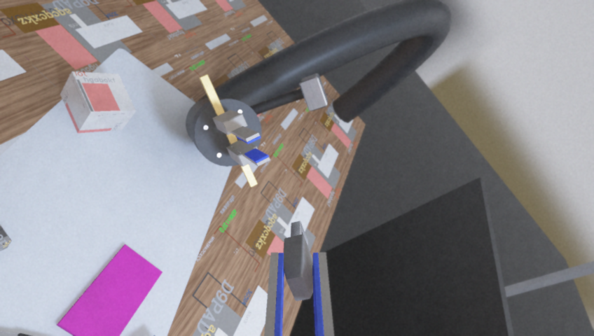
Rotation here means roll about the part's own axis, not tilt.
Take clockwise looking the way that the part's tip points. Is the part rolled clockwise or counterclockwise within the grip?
counterclockwise
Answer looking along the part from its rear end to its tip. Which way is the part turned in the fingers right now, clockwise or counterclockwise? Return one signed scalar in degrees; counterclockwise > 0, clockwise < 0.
17
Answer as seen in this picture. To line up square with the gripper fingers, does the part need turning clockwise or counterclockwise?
clockwise
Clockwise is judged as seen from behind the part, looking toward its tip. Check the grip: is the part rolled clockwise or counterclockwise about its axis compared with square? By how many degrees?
17 deg counterclockwise
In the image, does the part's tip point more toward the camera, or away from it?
away
